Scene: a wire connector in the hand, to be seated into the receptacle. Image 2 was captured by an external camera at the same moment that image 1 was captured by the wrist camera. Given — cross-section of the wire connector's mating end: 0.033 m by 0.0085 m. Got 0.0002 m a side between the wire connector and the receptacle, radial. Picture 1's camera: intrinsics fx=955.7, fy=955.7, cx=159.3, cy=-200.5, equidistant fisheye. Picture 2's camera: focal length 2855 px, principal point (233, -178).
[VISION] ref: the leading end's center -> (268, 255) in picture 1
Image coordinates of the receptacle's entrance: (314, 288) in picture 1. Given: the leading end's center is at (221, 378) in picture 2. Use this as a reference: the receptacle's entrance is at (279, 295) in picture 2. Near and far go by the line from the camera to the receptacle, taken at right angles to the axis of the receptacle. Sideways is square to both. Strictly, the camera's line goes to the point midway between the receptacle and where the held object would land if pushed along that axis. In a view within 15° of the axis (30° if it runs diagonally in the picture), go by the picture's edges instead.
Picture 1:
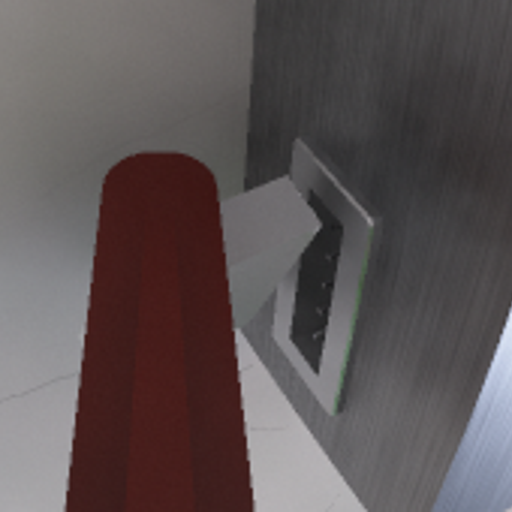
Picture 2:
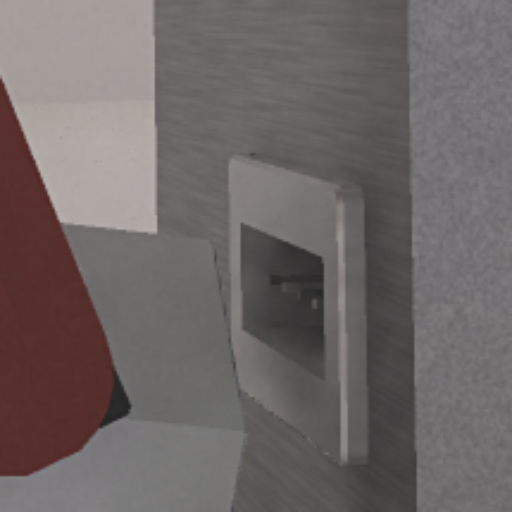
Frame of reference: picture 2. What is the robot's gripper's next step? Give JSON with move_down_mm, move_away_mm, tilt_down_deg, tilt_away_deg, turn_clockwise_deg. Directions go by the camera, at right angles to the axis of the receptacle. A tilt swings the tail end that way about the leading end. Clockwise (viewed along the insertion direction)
{"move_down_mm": -6.2, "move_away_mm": -3.7, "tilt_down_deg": 8, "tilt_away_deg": -2, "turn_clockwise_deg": -20}
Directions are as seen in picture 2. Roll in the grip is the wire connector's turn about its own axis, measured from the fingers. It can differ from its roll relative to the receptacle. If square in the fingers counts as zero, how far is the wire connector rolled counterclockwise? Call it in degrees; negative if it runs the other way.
-20.2
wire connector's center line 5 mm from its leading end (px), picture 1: (239, 268)
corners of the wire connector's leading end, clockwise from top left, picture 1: (289, 174), (324, 224), (250, 323), (222, 279)
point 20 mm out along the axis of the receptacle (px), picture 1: (185, 334)
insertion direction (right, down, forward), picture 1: [0.92, -0.13, 0.37]
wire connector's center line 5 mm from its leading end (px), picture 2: (158, 371)
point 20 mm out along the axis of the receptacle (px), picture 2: (22, 304)
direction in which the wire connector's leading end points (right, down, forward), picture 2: [0.98, 0.13, 0.12]
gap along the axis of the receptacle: 4.1 mm
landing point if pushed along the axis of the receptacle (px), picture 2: (273, 376)
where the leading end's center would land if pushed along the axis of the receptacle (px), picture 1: (293, 246)
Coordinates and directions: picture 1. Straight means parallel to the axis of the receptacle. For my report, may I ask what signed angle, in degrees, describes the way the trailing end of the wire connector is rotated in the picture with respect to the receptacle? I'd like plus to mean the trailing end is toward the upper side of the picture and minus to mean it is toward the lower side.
-4.6°
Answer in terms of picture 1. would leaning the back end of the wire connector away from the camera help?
yes
